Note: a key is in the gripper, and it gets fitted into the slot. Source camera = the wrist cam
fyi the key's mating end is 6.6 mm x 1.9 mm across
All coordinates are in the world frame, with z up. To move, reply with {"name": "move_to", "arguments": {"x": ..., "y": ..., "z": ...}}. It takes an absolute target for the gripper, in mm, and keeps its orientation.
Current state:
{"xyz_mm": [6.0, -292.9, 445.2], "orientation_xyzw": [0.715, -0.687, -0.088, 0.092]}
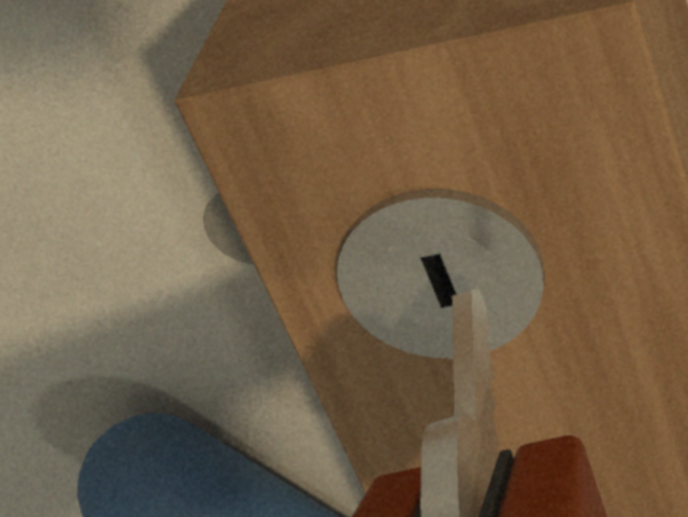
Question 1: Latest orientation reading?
[0.715, -0.687, -0.088, 0.092]
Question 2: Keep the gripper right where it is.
{"name": "move_to", "arguments": {"x": 6.0, "y": -292.9, "z": 445.2}}
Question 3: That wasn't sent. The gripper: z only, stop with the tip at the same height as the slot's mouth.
{"name": "move_to", "arguments": {"x": 6.0, "y": -292.9, "z": 440.8}}
